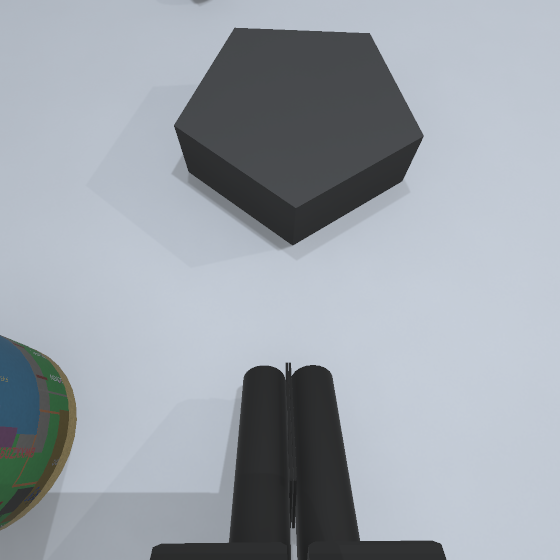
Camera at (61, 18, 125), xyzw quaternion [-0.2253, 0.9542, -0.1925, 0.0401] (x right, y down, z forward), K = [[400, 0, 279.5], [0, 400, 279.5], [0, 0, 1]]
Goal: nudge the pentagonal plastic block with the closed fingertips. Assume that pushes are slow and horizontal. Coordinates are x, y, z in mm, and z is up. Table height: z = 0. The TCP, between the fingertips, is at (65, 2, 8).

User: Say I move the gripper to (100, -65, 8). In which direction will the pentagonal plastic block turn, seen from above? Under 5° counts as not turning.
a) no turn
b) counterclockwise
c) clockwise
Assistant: a

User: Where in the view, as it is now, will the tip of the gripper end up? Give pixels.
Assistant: (281, 169)

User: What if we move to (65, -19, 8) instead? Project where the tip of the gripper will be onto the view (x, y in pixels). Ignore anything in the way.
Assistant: (317, 323)

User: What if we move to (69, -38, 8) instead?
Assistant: (328, 267)

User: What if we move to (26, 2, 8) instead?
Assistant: (415, 451)
